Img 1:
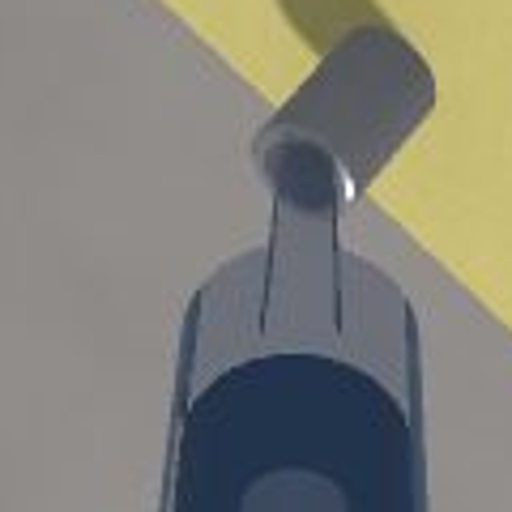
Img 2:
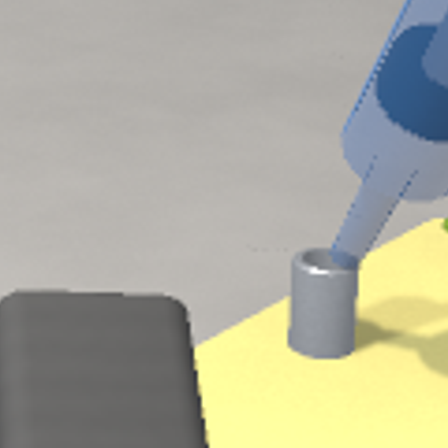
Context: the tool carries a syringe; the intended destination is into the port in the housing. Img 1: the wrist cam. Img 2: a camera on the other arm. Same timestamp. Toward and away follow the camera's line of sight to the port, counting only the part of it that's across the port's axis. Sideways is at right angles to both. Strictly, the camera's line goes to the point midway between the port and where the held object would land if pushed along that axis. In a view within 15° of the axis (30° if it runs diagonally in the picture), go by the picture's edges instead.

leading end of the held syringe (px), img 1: x=306, y=167
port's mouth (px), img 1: x=299, y=176
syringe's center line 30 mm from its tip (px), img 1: x=298, y=395
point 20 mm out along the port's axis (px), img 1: x=158, y=339
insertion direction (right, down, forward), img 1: [0.52, -0.71, 0.47]
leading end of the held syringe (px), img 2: x=346, y=255
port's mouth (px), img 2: x=325, y=259
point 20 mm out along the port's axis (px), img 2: x=333, y=128
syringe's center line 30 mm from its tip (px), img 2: x=416, y=126
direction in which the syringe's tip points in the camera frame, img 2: [-0.09, 0.64, 0.77]
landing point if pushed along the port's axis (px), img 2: x=345, y=264
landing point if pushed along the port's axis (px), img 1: x=315, y=156
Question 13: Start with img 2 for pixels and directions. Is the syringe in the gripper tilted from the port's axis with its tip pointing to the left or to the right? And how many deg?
left, 14.6°
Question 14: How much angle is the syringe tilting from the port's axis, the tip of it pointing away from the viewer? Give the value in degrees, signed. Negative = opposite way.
30.4
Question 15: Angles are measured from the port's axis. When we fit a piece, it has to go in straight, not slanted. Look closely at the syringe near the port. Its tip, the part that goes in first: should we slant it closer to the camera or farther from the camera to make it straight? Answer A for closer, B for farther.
A
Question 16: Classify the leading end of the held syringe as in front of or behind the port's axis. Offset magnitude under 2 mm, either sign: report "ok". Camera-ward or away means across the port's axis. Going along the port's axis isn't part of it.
ok
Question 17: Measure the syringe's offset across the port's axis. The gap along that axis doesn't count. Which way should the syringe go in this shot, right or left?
It should go left.
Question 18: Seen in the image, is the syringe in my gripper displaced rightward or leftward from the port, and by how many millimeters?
Rightward, 2.8 mm
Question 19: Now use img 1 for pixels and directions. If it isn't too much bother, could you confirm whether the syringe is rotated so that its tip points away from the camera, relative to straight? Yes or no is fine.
Yes
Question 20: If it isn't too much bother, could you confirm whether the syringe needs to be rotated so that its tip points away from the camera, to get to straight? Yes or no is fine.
No
